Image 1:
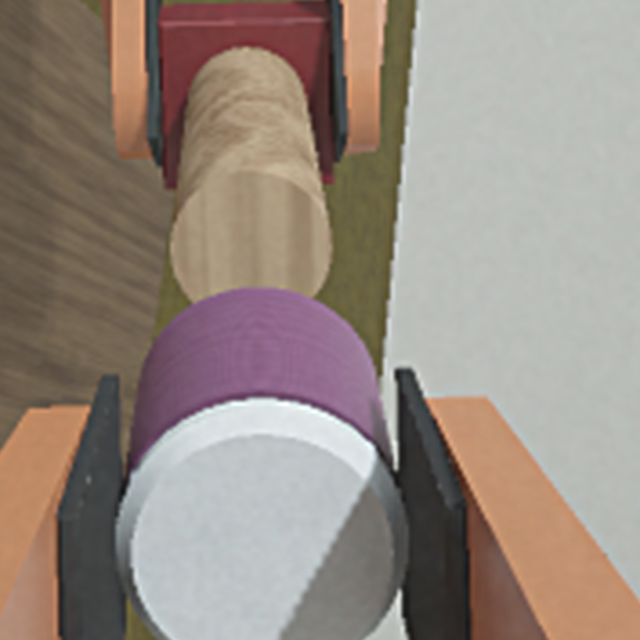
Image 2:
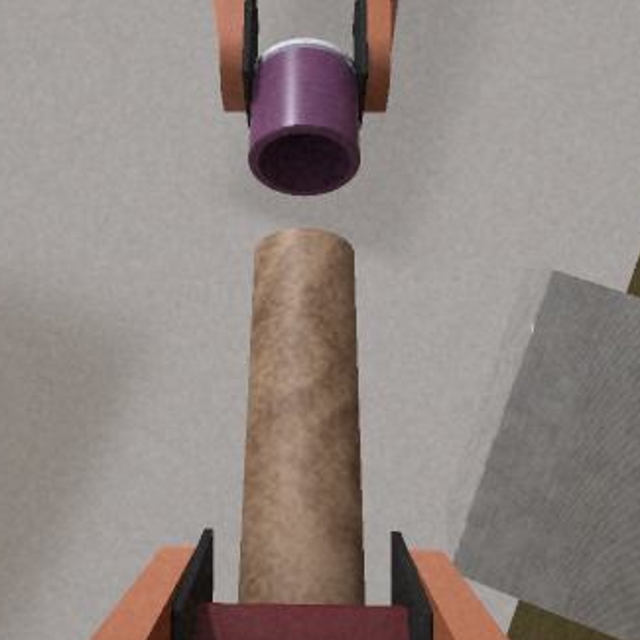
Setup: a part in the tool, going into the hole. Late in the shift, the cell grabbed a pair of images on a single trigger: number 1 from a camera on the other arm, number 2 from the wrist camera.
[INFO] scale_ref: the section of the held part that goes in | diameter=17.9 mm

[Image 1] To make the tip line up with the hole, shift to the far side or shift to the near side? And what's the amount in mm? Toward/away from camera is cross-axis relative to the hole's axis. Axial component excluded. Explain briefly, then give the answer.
Image 1: tip at [251, 249], hole at [257, 400]
Image 2: tip at [304, 255], hole at [304, 163]
Let g be the gap along the axis, d the offset away from image 1's camera, and s the offset to the right in image 1
s ≈ -0.2 mm
In image 1 it looks 15.9 mm out along the axis: 0.45 g - 0.89 d = 15.9
In image 2 it looks 16.3 mm out along the axis: 0.78 g + 0.63 d = 16.3
Solving: g = 25.1 mm, d = -5.2 mm
Final answer: 5.2 mm to the far side
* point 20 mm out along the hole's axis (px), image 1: [255, 312]
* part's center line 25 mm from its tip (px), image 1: [248, 177]
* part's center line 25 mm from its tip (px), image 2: [303, 386]
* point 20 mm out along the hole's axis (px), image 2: [303, 247]
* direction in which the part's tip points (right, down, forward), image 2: [0.02, -0.85, 0.53]
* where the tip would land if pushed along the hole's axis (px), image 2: [305, 147]
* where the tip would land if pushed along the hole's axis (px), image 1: [253, 348]
